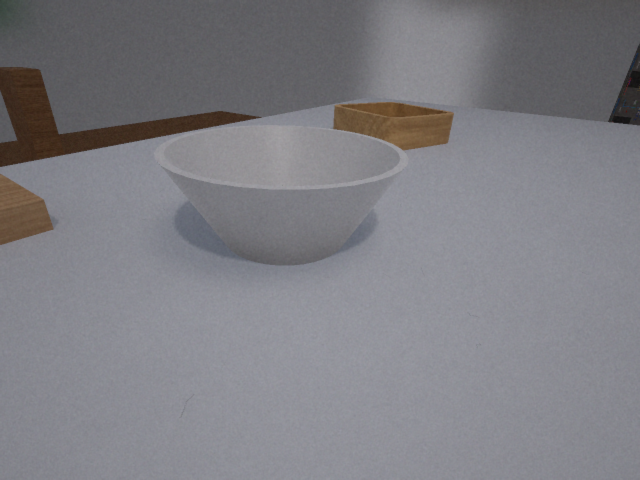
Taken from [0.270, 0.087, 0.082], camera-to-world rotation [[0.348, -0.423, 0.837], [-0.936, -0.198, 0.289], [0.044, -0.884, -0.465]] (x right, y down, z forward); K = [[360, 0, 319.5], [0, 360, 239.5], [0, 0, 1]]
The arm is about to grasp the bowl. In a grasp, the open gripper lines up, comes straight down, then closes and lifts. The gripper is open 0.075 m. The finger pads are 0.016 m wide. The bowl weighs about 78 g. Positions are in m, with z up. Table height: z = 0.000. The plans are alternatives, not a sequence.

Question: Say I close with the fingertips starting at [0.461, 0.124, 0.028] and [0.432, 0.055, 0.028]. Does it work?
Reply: No.

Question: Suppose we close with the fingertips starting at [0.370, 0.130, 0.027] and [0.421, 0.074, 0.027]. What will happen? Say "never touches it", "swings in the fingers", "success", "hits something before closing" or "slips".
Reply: hits something before closing
